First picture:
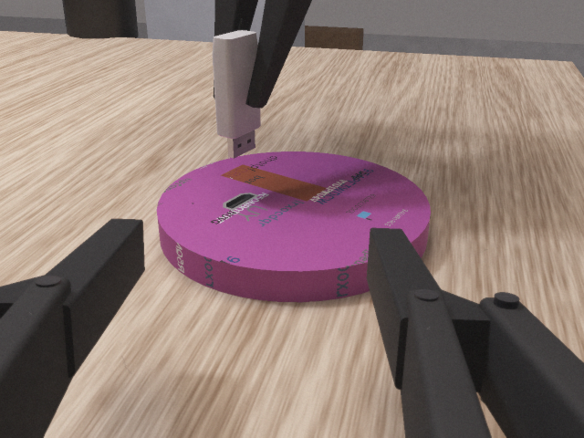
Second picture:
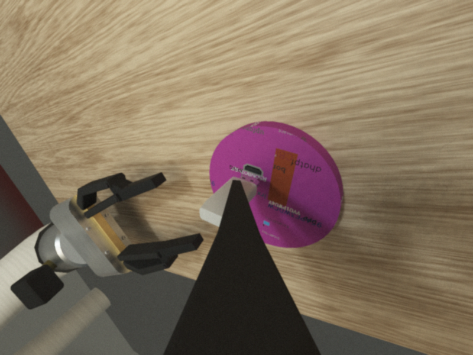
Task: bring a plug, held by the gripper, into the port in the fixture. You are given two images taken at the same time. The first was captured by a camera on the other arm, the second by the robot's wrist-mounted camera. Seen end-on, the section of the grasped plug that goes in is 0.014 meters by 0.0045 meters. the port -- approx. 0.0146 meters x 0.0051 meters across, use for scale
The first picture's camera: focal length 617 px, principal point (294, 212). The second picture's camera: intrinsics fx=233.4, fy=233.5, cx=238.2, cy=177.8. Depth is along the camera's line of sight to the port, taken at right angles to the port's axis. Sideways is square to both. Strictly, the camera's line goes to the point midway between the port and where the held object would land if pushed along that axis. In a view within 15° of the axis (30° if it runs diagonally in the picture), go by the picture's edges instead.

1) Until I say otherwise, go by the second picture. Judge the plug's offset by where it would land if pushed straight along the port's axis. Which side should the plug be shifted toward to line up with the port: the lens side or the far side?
the far side
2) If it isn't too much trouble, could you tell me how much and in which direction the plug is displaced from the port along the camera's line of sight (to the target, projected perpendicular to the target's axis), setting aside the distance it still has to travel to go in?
6.4 mm toward the camera
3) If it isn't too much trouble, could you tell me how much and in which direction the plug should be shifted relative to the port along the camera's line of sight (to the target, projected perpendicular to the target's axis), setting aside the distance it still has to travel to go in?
6.4 mm away from the camera
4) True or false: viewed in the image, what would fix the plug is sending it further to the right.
False
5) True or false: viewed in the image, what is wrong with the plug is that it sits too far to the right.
True
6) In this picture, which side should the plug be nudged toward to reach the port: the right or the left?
It should be nudged toward the left.
